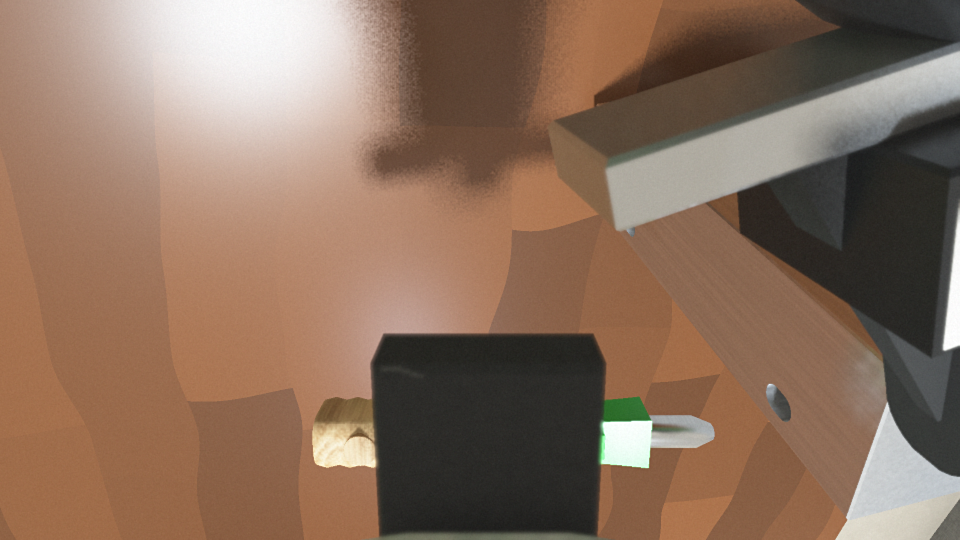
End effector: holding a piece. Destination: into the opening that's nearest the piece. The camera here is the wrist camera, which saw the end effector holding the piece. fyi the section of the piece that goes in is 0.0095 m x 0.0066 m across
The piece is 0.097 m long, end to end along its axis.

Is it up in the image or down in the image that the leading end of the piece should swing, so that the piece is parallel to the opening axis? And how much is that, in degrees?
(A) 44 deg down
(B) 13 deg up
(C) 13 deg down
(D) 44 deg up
B

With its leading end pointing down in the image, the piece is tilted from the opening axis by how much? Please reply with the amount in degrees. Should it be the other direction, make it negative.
13

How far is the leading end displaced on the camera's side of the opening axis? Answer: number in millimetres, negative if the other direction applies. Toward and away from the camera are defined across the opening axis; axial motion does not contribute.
3.7

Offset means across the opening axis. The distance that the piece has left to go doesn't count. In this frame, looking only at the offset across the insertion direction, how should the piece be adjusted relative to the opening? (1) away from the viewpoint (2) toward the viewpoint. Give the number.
1

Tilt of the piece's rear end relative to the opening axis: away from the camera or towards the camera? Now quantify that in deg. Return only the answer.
4 deg away

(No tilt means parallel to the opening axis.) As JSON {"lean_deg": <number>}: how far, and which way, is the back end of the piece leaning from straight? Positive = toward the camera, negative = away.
{"lean_deg": -4}

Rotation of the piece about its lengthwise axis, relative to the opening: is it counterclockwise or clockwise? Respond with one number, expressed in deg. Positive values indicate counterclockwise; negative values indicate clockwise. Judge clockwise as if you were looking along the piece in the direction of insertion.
18

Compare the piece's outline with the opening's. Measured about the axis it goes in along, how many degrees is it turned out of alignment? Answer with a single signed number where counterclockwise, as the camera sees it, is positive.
+18 degrees

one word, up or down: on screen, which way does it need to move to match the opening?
up

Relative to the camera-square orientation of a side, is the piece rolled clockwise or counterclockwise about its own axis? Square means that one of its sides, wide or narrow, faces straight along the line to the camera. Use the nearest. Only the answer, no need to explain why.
clockwise

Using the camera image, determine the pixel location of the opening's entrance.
(778, 402)

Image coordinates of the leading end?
(711, 431)

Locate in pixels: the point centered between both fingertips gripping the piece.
(488, 418)

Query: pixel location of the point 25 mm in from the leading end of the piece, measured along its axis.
(611, 431)

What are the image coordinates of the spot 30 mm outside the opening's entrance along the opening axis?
(670, 427)

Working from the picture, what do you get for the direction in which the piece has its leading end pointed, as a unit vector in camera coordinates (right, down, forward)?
[1.00, 0.00, 0.00]

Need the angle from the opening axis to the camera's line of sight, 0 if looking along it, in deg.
62

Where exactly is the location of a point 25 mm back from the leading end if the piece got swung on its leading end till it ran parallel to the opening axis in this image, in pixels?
(616, 453)

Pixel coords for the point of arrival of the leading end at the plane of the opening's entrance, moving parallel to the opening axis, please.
(789, 412)

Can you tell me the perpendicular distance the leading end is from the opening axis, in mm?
4.7

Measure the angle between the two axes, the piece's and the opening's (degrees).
13
